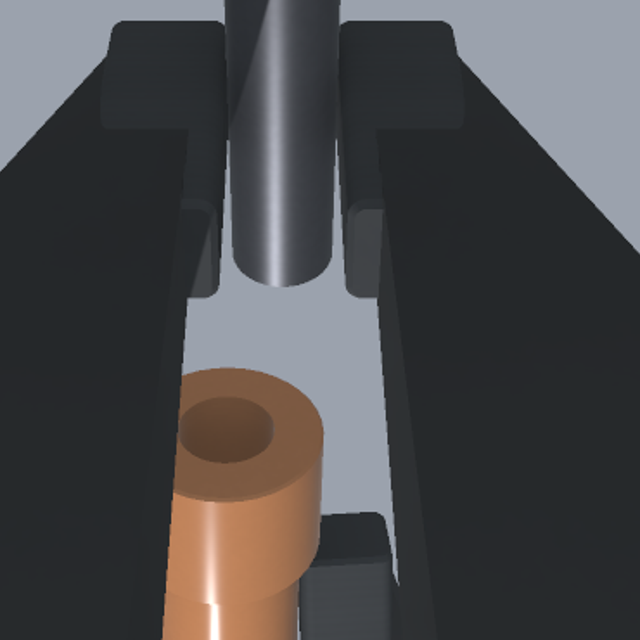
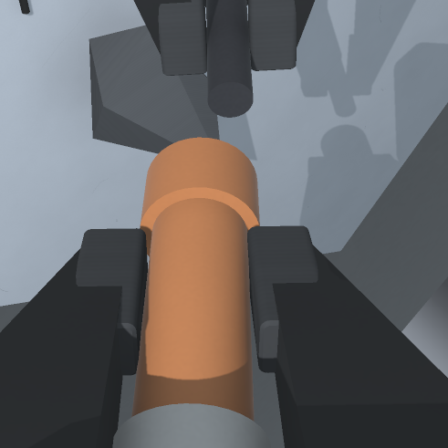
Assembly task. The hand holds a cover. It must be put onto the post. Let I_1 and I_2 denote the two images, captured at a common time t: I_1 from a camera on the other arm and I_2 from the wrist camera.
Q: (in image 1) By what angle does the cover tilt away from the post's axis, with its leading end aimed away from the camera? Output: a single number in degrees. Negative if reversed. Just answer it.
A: 10
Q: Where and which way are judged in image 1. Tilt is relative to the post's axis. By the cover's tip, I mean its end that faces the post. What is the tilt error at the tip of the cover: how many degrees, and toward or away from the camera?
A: 10° away from the camera
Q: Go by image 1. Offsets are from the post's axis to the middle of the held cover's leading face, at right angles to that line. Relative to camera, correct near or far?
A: Far
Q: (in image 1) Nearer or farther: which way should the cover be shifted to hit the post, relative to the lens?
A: Farther
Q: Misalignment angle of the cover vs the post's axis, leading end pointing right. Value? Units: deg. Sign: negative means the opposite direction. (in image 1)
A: 1
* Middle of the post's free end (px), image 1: (282, 250)
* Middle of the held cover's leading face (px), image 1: (226, 428)
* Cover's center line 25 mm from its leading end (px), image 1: (227, 598)
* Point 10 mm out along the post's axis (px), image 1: (282, 323)
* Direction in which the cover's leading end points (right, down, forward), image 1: [0.02, -0.87, -0.49]
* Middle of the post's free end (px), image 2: (230, 100)
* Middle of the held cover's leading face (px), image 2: (201, 183)
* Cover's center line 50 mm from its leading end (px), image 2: (193, 410)
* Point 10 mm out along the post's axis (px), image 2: (231, 134)
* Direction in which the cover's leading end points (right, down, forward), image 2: [0.02, -0.69, 0.72]
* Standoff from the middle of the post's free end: 24.3 mm
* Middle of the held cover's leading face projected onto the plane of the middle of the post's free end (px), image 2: (201, 95)
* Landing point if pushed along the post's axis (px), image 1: (219, 263)
